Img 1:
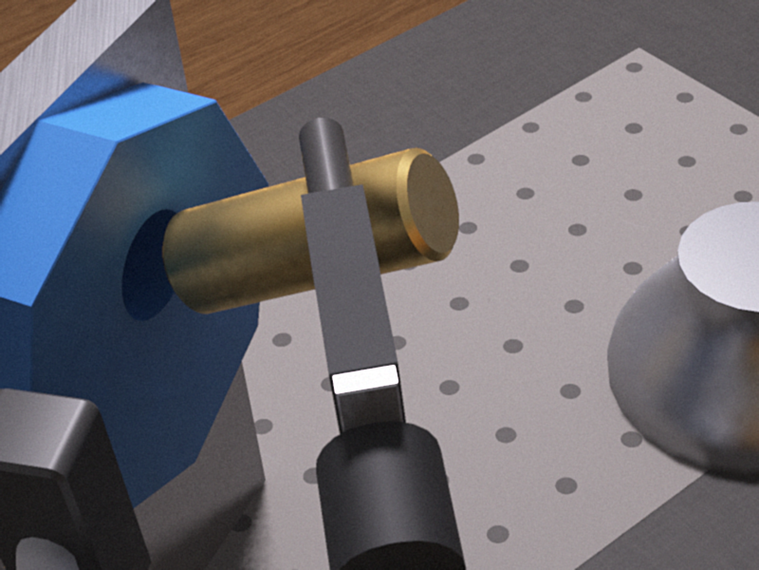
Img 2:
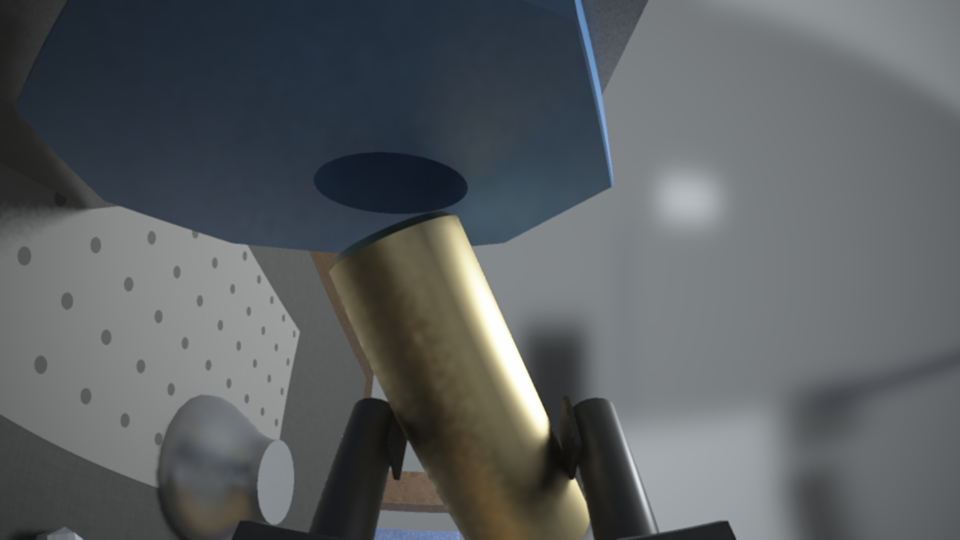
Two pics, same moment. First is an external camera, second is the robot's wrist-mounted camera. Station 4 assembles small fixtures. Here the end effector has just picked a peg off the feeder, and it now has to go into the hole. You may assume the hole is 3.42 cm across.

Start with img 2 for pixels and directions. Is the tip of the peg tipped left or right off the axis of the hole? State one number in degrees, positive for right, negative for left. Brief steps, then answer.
Tip at [390, 237]
50 mm back along its center line: [481, 434]
If it were straight, that would be at [386, 463]
The difference has a component of 98.2 px right
At about 4.44 px/mm, that's 98.2 / 4.44 = 22.1 mm
Its rear end leans asin(22.1 / 50) = 26° that way, so its tip points left
Answer: -26

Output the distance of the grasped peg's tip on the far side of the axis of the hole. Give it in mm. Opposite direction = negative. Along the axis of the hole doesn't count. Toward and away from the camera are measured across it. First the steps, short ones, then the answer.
Img 2: tip at [390, 237], hole at [390, 188]
Img 1: tip at [192, 262], hole at [155, 265]
Let g be the gap along the axis, d the offset away from img 2's camera, and s the offset to the right in img 2
s ≈ 0.7 mm
In img 2 it looks 11.1 mm out along the axis: 0.92 g + 0.39 d = 11.1
In img 1 it looks -3.8 mm across the axis (down is positive): -0.62 d - 0.79 s = -3.8
Solving: g = 9.8 mm, d = 5.2 mm
Answer: 5.2

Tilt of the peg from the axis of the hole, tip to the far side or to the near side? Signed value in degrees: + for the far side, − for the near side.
-6

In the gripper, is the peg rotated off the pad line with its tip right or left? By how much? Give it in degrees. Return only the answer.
24° left
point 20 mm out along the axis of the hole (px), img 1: [212, 282]
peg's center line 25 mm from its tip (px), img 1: [260, 246]
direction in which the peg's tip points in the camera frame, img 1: [-0.84, 0.19, 0.51]
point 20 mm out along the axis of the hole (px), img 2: [384, 277]
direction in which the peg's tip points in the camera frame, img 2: [-0.41, -0.91, 0.00]
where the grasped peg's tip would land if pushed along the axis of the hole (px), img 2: [393, 197]
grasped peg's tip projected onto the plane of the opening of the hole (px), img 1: [164, 254]

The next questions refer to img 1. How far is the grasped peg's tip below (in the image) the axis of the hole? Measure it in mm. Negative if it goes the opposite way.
-3.8

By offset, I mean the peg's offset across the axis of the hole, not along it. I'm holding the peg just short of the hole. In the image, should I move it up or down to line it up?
down

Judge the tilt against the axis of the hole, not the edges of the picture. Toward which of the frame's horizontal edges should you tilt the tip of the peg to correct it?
Toward the top edge

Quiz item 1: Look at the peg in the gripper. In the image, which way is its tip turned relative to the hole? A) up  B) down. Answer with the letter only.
B

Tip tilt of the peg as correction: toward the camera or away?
As correction, the tip should be tilted 13° toward the camera.

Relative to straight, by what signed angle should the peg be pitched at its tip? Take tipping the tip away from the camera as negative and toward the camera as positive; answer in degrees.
+13°
